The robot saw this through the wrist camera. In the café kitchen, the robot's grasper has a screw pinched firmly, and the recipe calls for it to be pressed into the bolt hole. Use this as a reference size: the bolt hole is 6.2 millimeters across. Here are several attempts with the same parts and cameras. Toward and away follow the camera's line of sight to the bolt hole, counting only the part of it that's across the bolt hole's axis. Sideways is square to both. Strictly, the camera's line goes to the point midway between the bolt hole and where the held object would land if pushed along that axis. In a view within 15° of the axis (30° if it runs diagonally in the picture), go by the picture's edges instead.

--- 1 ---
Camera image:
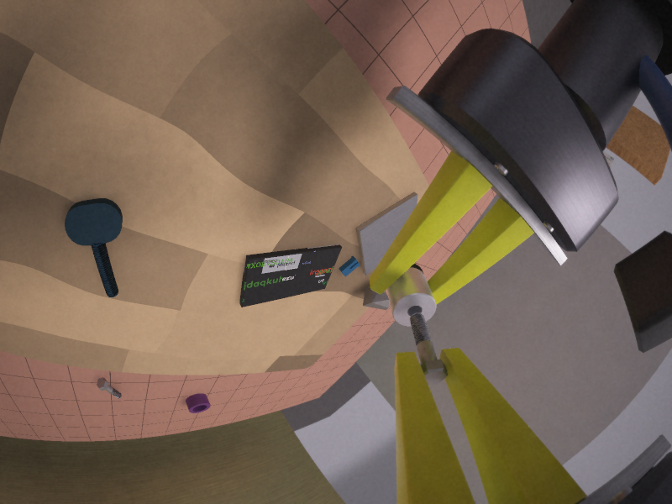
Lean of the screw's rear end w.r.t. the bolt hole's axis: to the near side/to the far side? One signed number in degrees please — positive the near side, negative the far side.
1

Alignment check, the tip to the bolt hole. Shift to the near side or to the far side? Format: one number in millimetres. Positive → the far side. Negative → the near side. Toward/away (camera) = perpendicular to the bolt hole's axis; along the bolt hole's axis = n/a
0.0

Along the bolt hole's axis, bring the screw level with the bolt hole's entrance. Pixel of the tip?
x=414, y=311

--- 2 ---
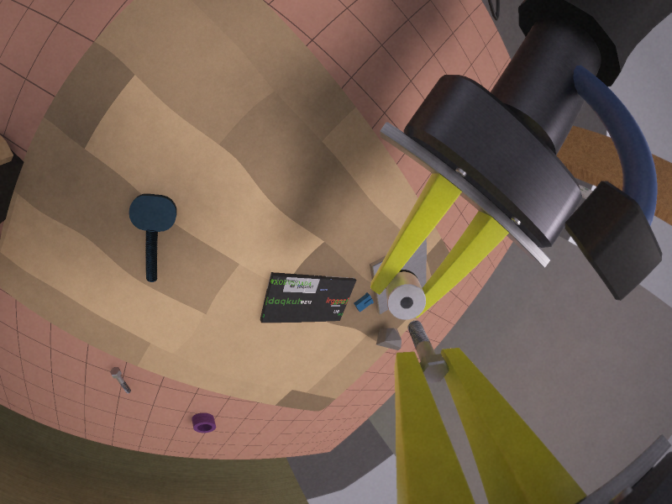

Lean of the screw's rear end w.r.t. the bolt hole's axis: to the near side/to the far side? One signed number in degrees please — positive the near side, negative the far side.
-5

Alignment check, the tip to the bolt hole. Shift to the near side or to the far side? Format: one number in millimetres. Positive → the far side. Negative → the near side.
-1.8

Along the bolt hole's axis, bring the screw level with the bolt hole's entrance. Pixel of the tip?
x=409, y=305

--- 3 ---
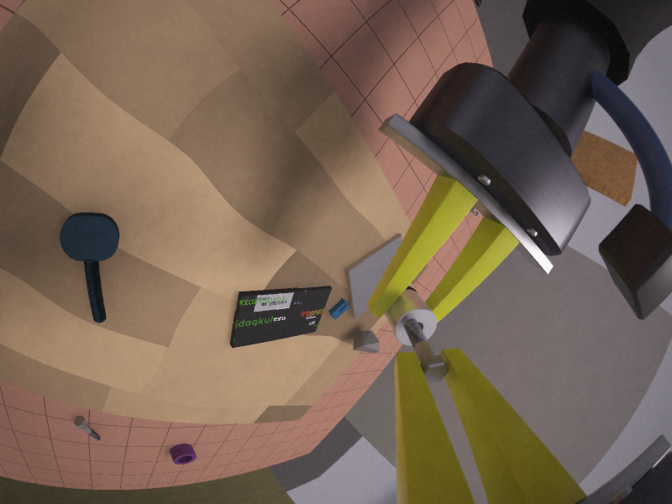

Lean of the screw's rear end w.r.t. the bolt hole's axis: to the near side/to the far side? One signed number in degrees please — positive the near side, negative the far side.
-2

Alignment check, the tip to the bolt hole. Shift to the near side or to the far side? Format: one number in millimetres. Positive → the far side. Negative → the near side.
4.0

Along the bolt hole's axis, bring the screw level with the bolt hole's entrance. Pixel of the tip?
x=410, y=323

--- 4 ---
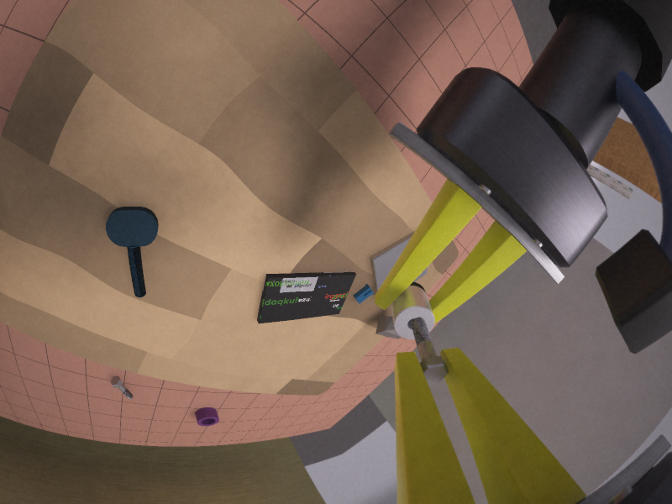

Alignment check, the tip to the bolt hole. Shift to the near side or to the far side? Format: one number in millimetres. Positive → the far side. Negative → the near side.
6.4

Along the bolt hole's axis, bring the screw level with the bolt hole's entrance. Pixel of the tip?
x=415, y=311

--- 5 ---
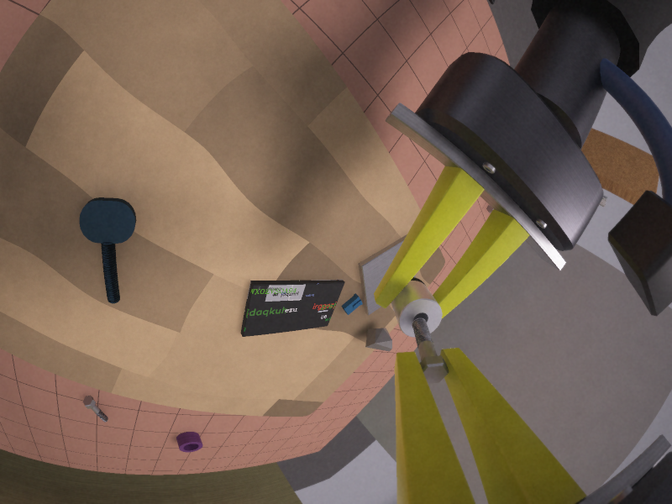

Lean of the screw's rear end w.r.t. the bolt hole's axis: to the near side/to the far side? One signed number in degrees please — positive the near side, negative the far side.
-1

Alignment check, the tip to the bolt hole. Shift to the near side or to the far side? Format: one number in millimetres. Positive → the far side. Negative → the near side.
-1.2

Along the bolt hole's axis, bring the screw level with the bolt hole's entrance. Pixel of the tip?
x=418, y=323

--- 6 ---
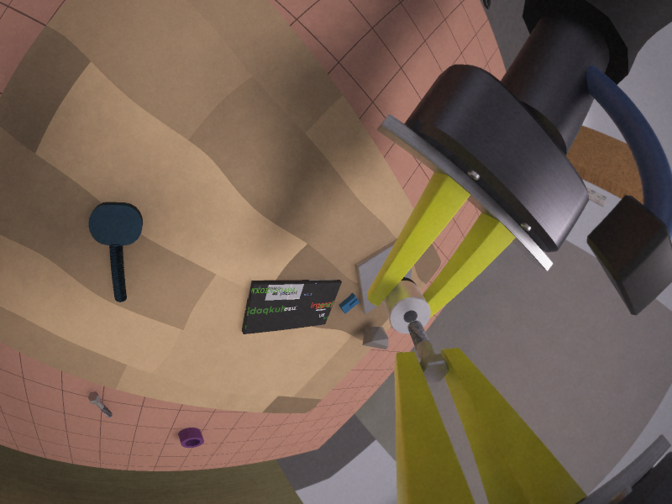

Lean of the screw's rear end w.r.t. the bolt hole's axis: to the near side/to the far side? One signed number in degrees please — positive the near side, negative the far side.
0

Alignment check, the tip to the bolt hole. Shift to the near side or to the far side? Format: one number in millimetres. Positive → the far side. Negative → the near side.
0.0

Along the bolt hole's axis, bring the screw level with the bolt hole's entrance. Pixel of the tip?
x=410, y=316

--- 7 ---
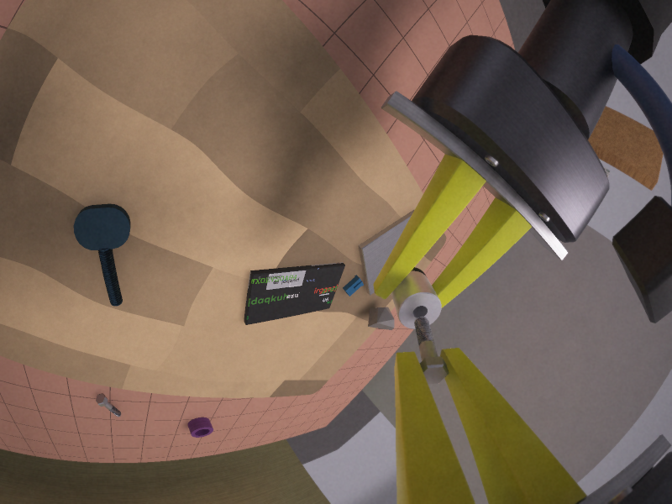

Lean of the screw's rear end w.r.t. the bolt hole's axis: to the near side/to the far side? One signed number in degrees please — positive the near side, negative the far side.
3

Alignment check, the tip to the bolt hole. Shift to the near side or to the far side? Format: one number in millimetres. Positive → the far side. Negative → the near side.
-3.0

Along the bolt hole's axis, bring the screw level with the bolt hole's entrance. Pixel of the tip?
x=419, y=318

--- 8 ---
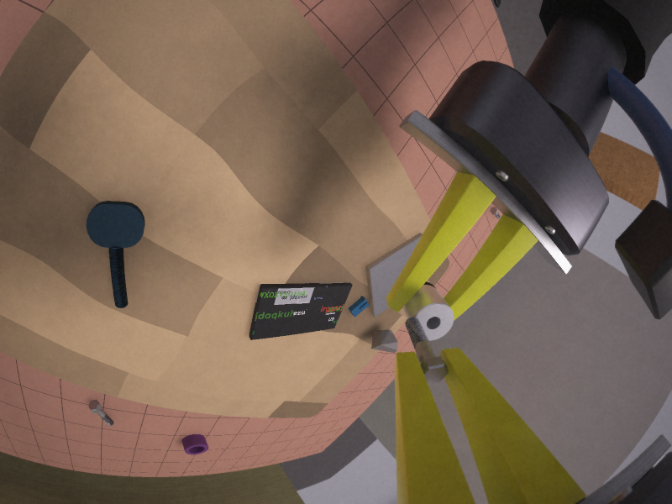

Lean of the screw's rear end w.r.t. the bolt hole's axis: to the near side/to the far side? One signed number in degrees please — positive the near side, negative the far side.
-7

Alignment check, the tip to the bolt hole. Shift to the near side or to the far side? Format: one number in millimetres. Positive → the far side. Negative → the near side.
6.1

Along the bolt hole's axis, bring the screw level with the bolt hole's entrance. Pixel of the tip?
x=411, y=321
